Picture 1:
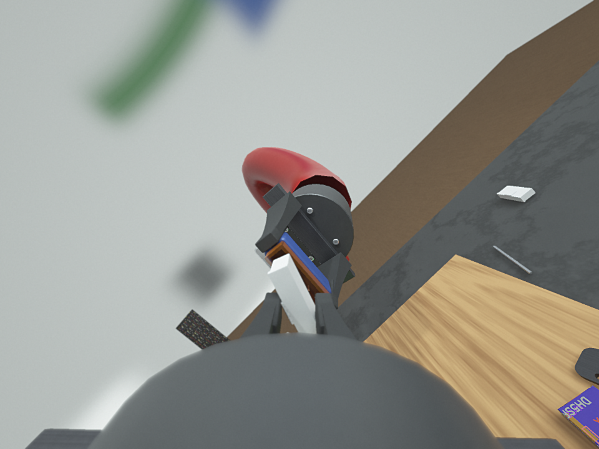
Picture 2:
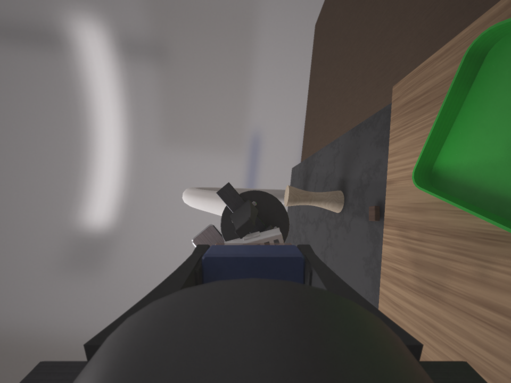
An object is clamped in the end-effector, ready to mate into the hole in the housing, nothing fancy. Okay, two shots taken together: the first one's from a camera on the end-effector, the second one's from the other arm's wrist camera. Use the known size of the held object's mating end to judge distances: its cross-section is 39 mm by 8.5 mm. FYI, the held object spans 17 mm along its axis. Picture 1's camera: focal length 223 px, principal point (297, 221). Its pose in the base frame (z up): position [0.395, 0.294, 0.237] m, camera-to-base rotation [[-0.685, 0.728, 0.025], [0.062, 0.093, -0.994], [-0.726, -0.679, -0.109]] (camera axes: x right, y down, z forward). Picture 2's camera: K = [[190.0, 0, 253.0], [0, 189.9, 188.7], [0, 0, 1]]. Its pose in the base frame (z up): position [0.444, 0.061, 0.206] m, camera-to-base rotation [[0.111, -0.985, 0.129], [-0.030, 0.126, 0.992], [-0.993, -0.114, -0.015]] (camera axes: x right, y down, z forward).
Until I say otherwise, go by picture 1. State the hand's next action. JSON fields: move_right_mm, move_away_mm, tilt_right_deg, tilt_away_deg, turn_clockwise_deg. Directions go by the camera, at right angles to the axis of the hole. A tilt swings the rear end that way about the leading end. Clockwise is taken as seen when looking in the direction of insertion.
{"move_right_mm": 0.1, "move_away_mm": -0.1, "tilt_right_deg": 0, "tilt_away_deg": 0, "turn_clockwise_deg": -15}

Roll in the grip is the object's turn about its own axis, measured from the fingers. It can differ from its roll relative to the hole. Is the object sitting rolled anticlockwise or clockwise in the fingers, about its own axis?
anticlockwise
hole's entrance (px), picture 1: (298, 280)
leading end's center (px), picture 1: (298, 289)
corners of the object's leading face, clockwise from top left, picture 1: (273, 260), (289, 253), (321, 317), (306, 324)
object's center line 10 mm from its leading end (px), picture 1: (298, 300)
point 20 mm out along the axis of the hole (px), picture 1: (298, 299)
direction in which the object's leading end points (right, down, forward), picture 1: [0.01, -0.19, 0.98]
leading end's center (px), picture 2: (253, 248)
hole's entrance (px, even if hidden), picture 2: (253, 254)
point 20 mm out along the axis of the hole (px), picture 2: (253, 244)
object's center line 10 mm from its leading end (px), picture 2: (253, 243)
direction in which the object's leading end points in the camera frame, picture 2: [0.00, 0.00, -1.00]
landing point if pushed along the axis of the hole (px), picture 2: (253, 254)
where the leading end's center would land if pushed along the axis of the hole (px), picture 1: (298, 280)

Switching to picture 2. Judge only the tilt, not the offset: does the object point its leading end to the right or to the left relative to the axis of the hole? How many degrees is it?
0°
